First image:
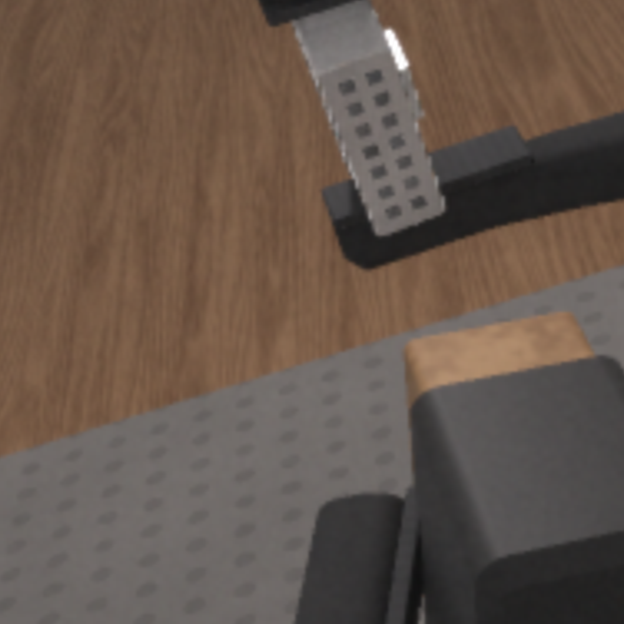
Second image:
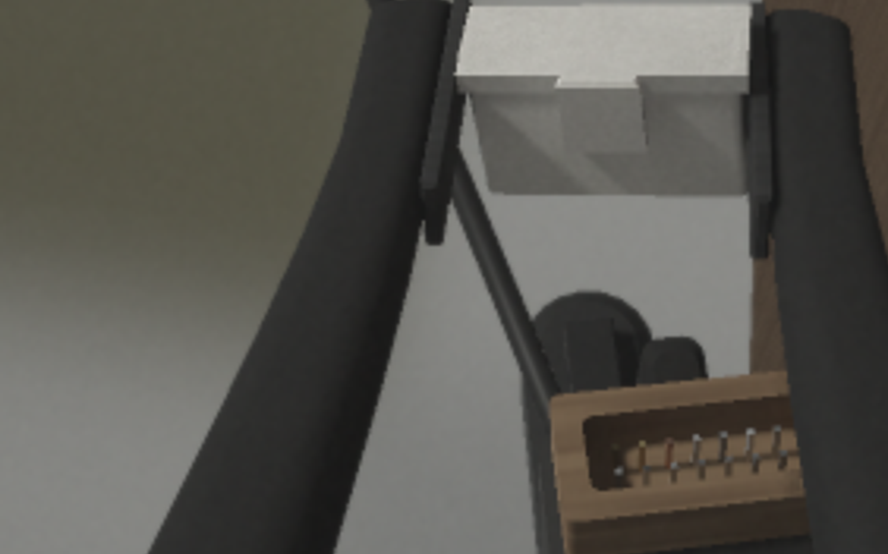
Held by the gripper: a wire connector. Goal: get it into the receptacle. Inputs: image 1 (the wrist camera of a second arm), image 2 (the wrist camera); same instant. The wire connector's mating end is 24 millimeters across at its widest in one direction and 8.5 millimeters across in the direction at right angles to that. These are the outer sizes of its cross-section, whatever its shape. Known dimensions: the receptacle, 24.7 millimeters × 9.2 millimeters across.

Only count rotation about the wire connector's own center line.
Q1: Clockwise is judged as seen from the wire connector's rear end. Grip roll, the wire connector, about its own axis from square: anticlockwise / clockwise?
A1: Clockwise
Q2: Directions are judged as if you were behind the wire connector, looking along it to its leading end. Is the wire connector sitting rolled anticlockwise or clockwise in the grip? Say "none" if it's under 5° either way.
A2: none
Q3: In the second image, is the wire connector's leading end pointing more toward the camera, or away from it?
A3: Away
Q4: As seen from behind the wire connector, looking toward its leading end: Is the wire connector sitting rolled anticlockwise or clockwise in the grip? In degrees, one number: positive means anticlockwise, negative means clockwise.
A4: -3
